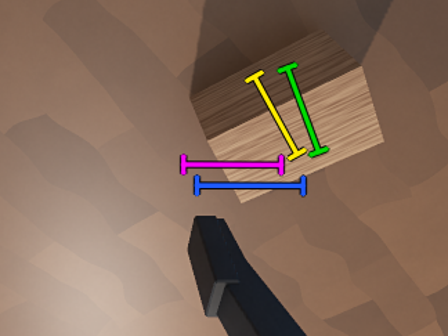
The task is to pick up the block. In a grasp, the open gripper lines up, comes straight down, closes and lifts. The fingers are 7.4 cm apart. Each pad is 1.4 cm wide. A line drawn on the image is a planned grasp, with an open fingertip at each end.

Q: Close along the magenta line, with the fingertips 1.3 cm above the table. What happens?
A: It slips out as the fingers close.
